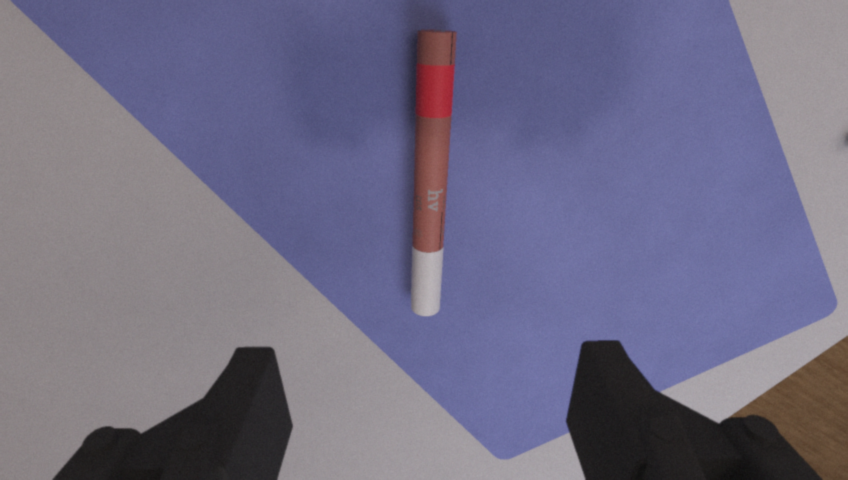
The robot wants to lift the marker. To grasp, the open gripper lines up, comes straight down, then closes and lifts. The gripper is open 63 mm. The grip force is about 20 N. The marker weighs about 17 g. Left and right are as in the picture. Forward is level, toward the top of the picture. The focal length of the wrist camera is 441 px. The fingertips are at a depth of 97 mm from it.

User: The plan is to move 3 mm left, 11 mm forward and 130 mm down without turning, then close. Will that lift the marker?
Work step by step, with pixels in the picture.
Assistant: Open fingertips: (351, 152) and (486, 149)
Their height above the table: 6 mm
Way in: clear.
The fingers overlap it by 10 mm from their tips.
Width at the pads: 16 mm
Once gripped, the pads press on it head-on.
Weight: about 17 g
Center of mass: (430, 191), 20 mm horizontally from the middle of where it's gripped
The pads can hold that.
Answer: Yes.
